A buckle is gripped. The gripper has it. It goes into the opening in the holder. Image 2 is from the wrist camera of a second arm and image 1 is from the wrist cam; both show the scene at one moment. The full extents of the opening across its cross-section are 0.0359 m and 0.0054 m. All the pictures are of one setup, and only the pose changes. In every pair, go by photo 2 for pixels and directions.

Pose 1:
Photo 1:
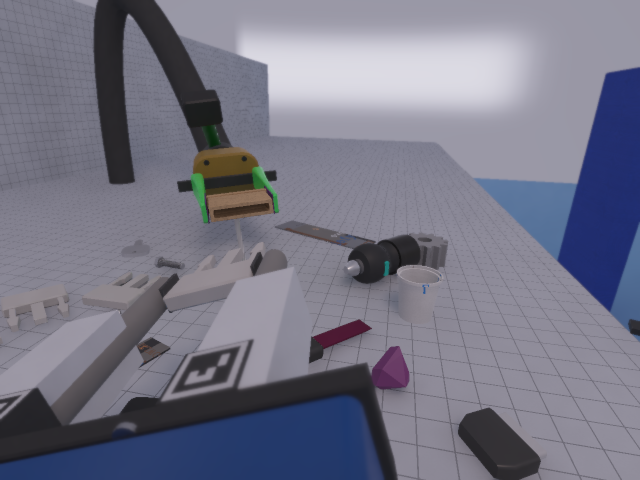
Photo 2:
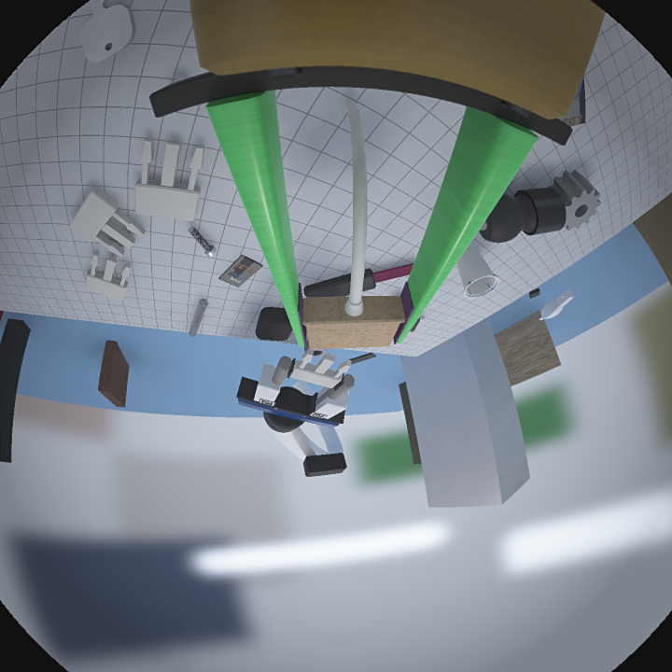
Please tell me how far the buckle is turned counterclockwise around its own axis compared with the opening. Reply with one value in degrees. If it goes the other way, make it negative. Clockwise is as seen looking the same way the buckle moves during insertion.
+12
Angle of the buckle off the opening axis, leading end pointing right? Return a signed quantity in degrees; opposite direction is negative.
+19
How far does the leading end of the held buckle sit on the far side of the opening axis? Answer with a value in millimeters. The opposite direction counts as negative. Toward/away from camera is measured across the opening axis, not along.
+9
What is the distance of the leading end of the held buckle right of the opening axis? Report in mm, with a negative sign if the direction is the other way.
-11
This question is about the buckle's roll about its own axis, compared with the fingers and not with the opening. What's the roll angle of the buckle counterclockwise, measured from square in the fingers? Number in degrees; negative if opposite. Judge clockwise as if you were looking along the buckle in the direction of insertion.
0
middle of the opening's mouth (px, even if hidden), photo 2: (349, 339)
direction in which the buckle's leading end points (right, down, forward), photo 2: [0.36, -0.43, -0.83]

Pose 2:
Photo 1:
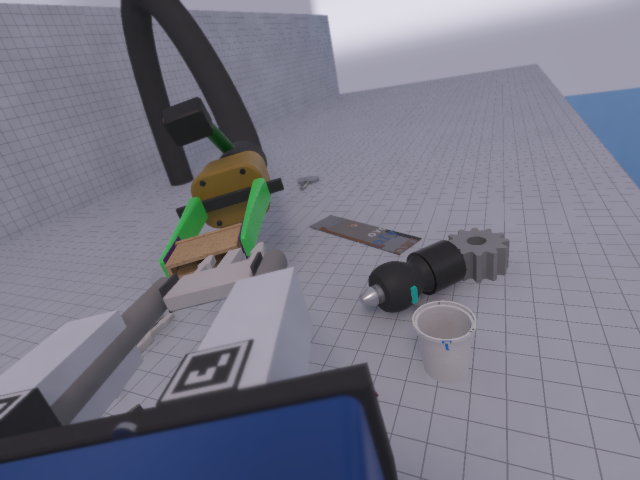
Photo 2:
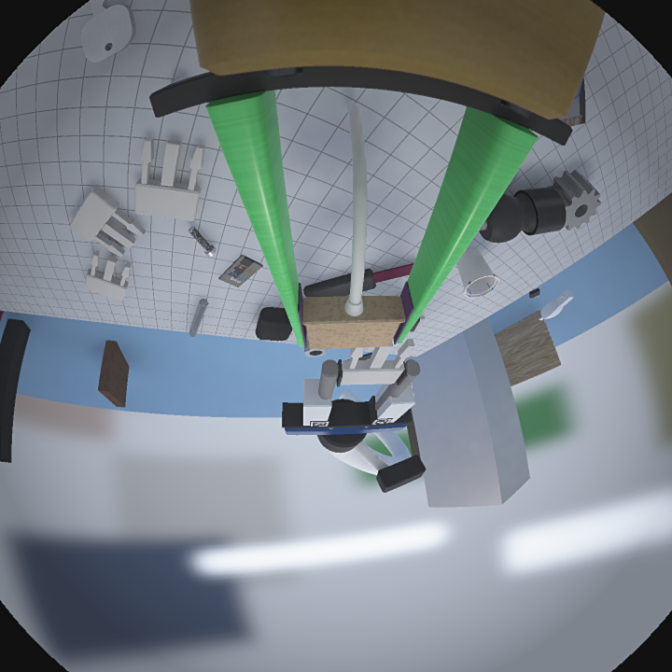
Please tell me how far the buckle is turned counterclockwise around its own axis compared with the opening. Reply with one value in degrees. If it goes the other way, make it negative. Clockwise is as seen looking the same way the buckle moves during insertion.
0
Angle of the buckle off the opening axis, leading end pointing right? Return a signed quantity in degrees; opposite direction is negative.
+3
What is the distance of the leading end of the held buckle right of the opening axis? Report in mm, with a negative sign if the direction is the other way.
+19
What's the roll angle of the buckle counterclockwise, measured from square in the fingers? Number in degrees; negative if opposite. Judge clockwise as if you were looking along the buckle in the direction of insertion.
0
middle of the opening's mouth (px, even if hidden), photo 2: (349, 339)
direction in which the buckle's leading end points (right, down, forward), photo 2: [0.13, -0.52, -0.84]
